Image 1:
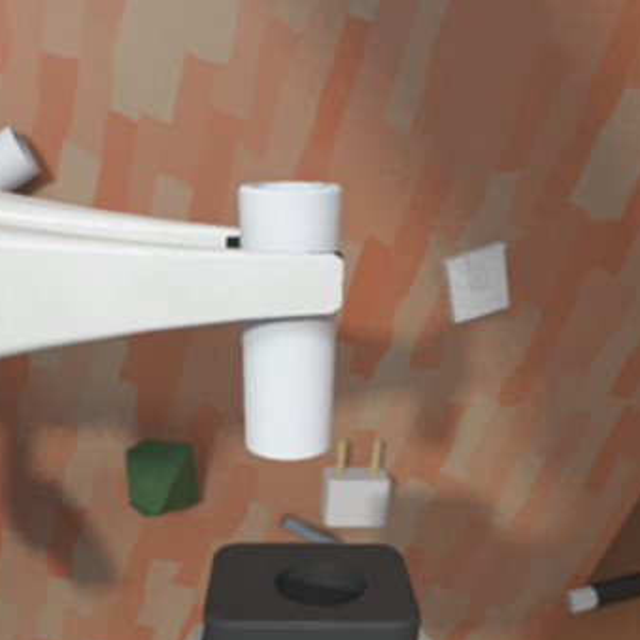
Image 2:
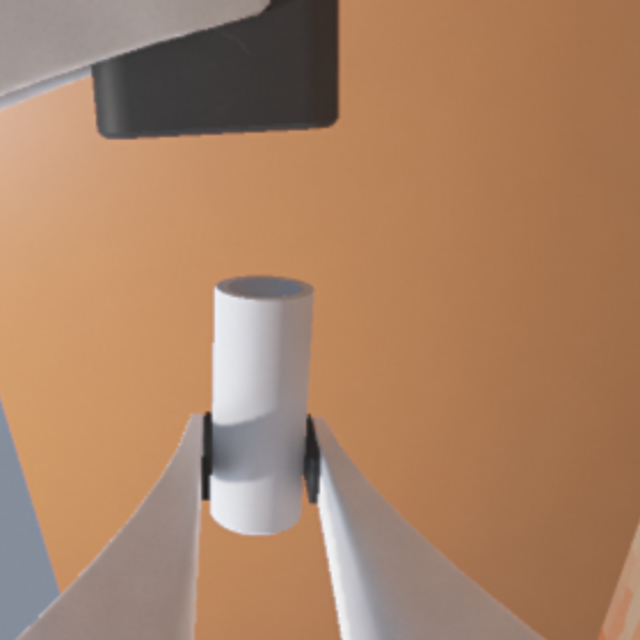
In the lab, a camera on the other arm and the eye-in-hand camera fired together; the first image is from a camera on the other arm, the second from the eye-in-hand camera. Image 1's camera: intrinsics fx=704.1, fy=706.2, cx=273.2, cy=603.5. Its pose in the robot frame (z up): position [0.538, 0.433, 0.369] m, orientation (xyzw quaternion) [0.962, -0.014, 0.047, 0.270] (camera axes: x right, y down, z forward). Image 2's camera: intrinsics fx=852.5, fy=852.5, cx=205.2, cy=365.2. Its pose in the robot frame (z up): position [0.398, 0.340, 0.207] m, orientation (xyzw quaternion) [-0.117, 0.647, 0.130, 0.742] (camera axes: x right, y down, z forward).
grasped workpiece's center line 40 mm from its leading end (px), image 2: (257,474)
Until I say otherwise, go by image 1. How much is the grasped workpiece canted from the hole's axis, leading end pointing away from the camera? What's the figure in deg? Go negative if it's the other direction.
4
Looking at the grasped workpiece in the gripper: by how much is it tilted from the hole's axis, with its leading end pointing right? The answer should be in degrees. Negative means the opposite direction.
0
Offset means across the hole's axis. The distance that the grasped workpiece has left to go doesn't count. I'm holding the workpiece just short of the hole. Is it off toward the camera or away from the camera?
It's off away from the camera.
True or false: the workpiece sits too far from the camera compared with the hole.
True
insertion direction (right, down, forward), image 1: [0.00, 0.86, 0.51]
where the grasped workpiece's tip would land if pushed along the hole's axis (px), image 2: (259,123)
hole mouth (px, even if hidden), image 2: (207,123)
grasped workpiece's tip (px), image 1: (288,442)
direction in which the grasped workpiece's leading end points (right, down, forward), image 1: [0.00, 0.82, 0.57]
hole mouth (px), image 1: (320,582)
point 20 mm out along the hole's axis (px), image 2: (212,228)
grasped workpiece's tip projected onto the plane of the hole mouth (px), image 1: (287,563)
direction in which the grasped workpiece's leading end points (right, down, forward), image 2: [0.01, -0.94, -0.34]
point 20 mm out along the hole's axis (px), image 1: (323,502)
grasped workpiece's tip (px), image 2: (264,287)
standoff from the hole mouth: 30 mm
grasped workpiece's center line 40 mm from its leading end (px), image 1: (289,241)
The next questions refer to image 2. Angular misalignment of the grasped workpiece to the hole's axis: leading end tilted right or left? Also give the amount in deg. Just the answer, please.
right, 4°
